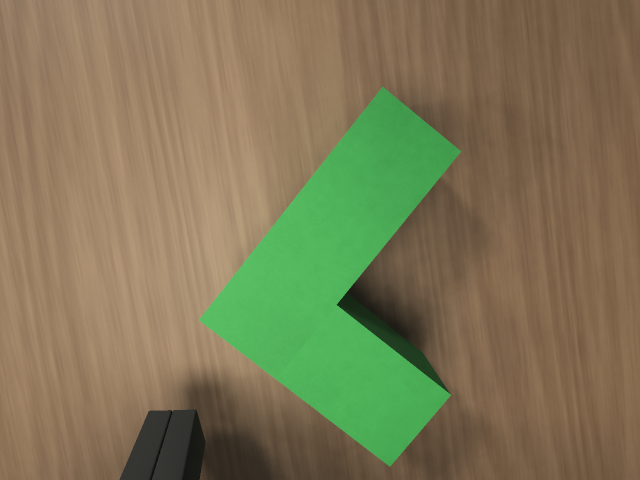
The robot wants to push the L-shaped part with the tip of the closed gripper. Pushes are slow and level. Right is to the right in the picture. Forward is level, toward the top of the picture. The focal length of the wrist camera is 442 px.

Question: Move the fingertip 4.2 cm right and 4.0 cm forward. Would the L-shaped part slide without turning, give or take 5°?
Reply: Yes.
